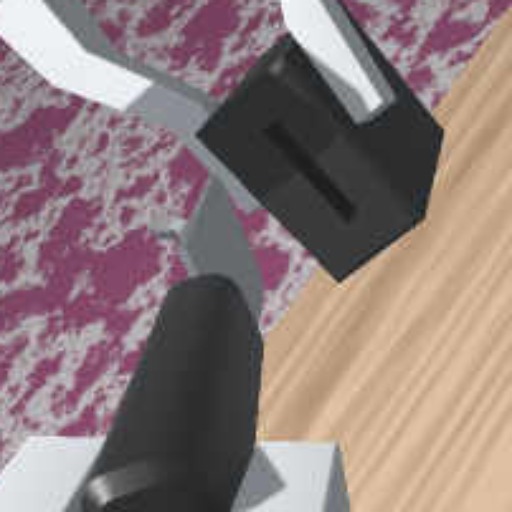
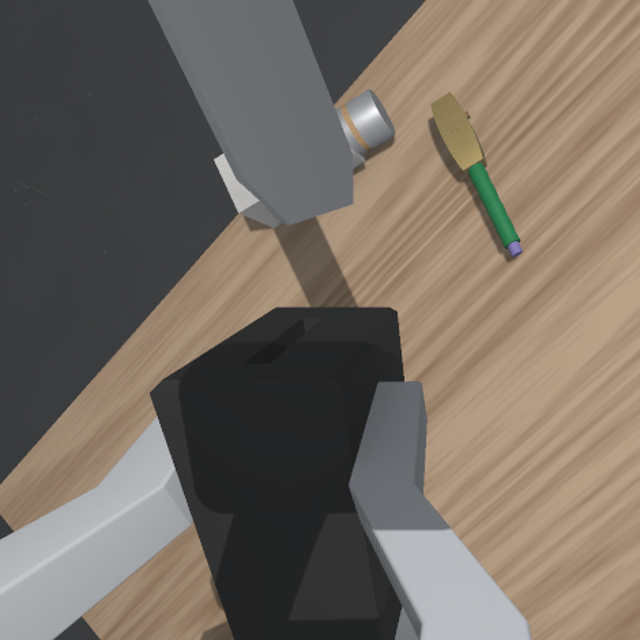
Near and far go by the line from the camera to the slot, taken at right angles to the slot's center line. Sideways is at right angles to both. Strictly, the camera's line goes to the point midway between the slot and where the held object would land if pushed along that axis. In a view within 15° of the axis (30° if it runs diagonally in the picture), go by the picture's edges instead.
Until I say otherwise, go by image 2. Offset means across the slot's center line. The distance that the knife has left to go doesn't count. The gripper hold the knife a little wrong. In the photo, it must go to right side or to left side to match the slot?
Left side

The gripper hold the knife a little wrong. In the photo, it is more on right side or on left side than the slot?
Right side

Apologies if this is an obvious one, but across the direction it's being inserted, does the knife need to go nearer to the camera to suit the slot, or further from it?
further

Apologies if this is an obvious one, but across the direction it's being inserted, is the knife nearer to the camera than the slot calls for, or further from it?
nearer

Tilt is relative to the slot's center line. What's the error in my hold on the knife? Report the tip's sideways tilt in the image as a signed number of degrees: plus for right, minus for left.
15.5°

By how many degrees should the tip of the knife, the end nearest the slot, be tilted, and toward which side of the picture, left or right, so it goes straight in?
15.5° to the left
